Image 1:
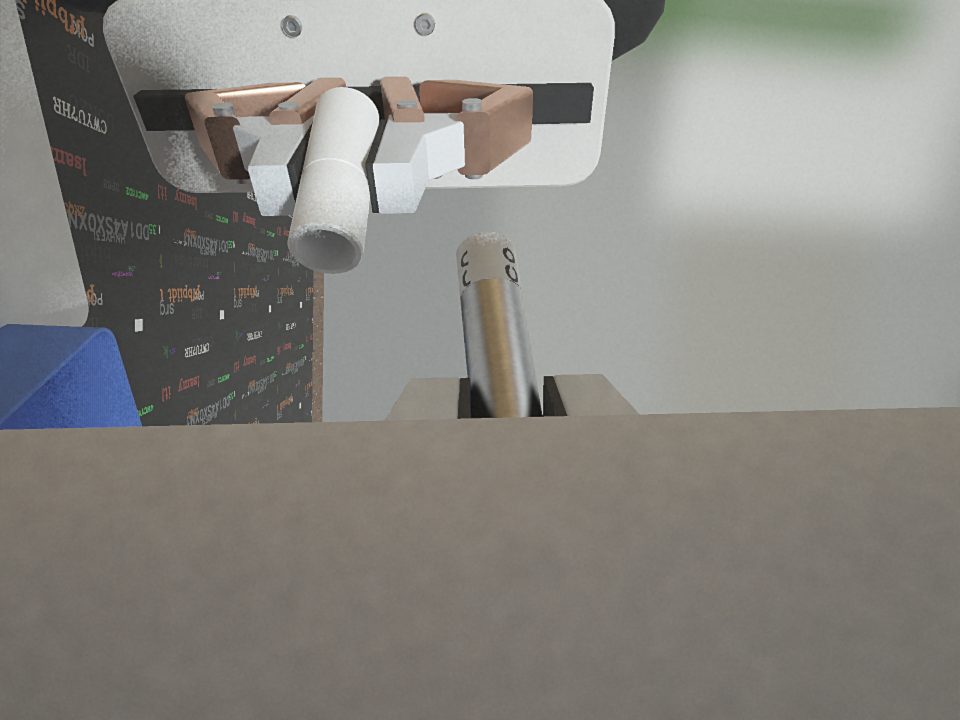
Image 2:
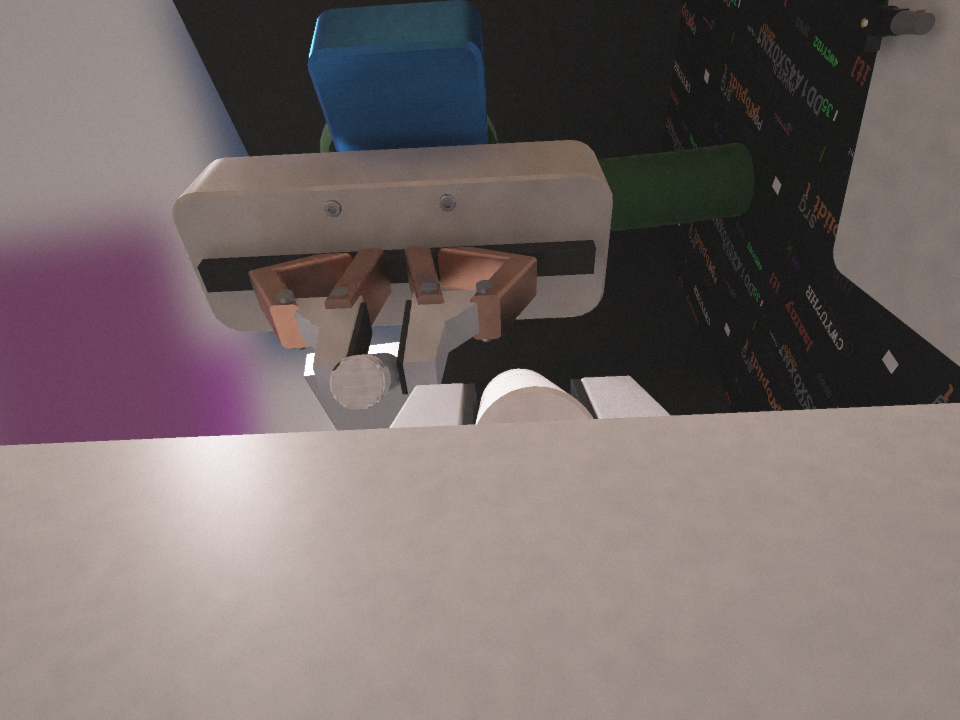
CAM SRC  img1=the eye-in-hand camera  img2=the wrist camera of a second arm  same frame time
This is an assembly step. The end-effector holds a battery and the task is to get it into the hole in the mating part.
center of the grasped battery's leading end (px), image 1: (485, 251)
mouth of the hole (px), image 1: (325, 250)
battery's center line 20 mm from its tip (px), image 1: (497, 345)
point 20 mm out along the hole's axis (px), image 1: (311, 337)
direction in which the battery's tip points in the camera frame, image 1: [-0.10, -0.84, 0.53]
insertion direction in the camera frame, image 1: [-0.03, -0.85, 0.53]
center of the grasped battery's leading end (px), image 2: (357, 382)
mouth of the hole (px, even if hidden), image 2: (519, 407)
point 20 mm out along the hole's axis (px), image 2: (515, 397)
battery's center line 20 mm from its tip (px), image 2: (371, 377)
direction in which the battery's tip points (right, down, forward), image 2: [0.06, 0.03, -1.00]
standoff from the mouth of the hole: 6.1 mm
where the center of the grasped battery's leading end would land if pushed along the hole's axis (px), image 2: (349, 385)
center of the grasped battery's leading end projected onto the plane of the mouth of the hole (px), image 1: (484, 226)

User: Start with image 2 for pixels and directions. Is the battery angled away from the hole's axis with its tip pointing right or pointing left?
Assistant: right

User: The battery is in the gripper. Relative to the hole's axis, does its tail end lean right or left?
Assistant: left

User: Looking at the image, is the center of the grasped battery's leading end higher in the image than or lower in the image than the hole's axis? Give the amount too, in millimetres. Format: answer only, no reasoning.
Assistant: 4.0 mm higher

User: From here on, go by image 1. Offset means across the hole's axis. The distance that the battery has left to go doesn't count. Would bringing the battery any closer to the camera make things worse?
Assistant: Yes

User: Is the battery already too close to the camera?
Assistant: Yes

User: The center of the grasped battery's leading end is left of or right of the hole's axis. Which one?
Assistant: right

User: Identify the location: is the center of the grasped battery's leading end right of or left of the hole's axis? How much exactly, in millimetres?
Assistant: 29.0 mm right
